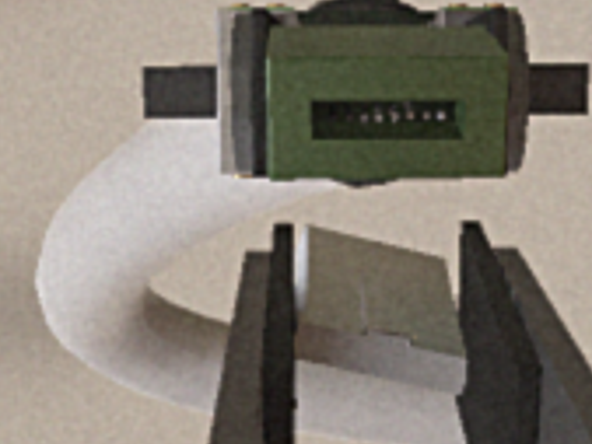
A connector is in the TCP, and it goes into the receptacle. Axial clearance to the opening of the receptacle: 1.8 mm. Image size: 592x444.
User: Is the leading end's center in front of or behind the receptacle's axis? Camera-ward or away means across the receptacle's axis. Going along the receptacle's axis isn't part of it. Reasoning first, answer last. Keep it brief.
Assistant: Leading end at (371, 254), receptacle at (388, 119)
Gap along the axis ≈ 1.8 mm
Pushed straight in, it lands at (370, 249)
Its miss has a component of 123.5 px away from the viewer
Scale that way ≈ 7.35 px/mm
Offset = 123.5 / 7.35 = 16.8 mm
Final answer: behind
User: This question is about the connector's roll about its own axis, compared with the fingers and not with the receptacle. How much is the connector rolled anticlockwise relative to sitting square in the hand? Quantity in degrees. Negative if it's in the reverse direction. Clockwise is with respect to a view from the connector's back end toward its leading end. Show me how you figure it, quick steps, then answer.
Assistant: Across its leading end, its midline runs from (300, 237) to (439, 270)
Square in the fingers, that would run from (298, 255) to (443, 253)
So it's rolled about 16° clockwise
Final answer: -16
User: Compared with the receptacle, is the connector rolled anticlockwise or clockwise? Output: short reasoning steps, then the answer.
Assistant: Across its leading end, its midline runs from (300, 237) to (439, 270)
Matched to the receptacle, that would run from (298, 255) to (443, 253)
So it's rolled about 16° clockwise
Final answer: clockwise
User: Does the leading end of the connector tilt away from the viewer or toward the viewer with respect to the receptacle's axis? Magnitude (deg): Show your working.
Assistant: Leading end at (371, 254)
20 mm back along its center line: (379, 339)
If it were straight, that would be at (380, 313)
The difference has a component of 26.4 px away from the viewer
At about 7.97 px/mm, that's 26.4 / 7.97 = 3.3 mm
Its back end leans asin(3.3 / 20) = 9° that way, so its leading end points toward the viewer
Final answer: toward, 9 degrees
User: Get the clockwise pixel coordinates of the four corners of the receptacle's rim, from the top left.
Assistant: (310, 100), (465, 99), (464, 139), (311, 140)
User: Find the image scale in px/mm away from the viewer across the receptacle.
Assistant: 7.6
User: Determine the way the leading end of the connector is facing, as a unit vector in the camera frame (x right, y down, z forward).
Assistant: [-0.06, -0.46, 0.89]
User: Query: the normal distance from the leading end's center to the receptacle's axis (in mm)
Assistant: 17.8 mm
